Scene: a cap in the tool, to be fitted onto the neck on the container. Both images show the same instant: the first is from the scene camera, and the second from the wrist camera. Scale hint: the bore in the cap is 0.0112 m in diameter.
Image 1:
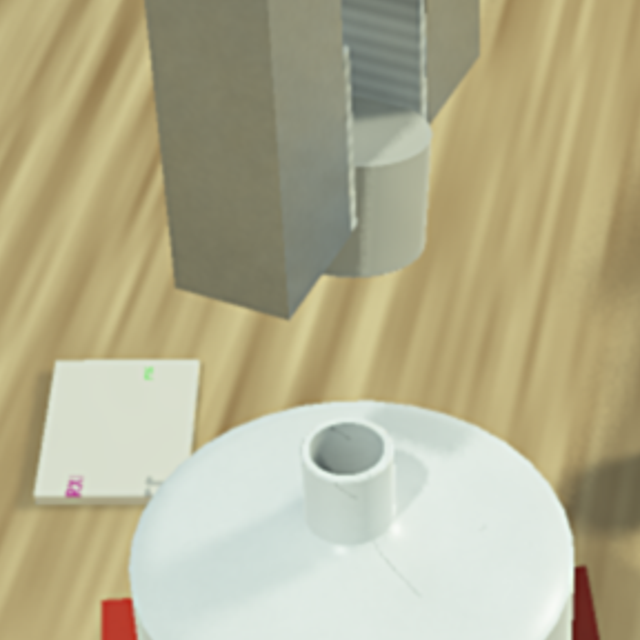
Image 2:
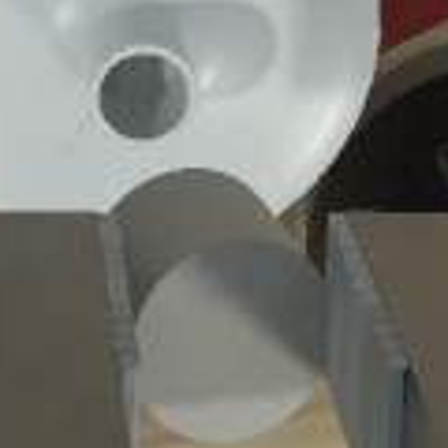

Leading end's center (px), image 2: [182, 261]
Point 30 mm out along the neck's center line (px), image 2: [178, 251]
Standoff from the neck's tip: 29 mm
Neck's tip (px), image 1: [346, 448]
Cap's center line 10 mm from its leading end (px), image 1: [352, 153]
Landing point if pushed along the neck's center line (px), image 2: [147, 108]
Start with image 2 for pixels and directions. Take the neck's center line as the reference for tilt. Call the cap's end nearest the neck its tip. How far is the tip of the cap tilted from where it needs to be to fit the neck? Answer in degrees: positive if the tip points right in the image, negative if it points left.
-11°
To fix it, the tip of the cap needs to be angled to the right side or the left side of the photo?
It needs to be angled to the right side.
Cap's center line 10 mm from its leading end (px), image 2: [223, 323]
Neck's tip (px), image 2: [144, 97]
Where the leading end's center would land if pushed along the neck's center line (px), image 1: [357, 449]
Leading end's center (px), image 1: [348, 241]
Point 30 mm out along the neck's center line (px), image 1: [337, 237]
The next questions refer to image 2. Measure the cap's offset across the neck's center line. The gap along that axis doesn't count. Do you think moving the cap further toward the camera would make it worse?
No
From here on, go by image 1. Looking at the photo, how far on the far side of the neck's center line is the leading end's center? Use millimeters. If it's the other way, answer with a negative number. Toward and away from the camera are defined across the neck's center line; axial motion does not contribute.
0
